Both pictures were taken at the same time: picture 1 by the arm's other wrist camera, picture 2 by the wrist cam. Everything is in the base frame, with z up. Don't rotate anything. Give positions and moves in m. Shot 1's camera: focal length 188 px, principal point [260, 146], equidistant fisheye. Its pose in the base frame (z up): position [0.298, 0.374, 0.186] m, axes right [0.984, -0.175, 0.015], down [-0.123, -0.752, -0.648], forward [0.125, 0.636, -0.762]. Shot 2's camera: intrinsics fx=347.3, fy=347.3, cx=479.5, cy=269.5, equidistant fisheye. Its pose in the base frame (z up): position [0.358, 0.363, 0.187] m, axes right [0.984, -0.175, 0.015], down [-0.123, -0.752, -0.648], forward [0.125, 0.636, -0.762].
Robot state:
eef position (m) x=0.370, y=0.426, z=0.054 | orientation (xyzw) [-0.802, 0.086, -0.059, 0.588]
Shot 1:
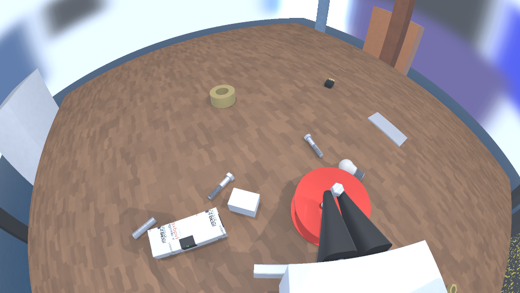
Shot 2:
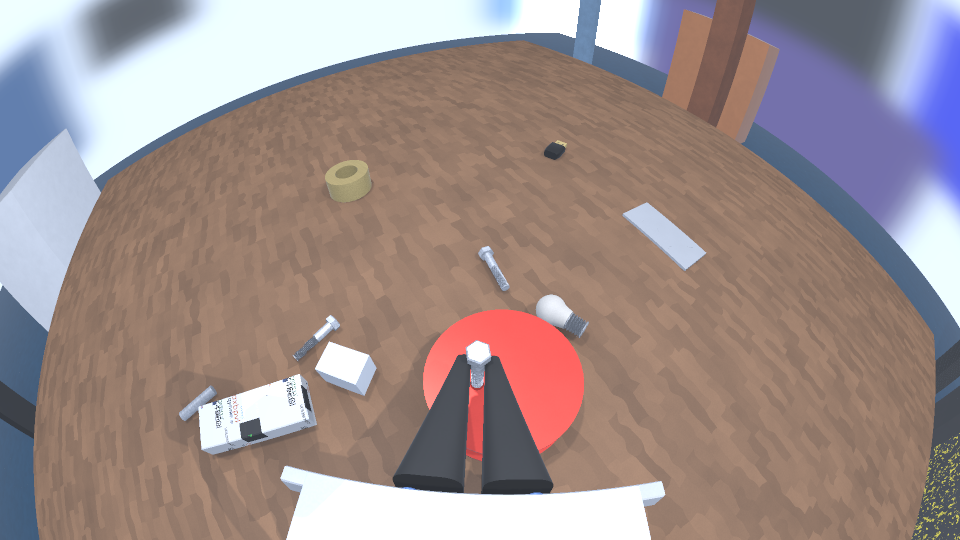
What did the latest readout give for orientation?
[-0.802, 0.086, -0.059, 0.588]

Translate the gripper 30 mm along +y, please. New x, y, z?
x=0.370, y=0.456, z=0.054

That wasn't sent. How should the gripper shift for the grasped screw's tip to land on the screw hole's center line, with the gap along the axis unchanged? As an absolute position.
x=0.370, y=0.427, z=0.054
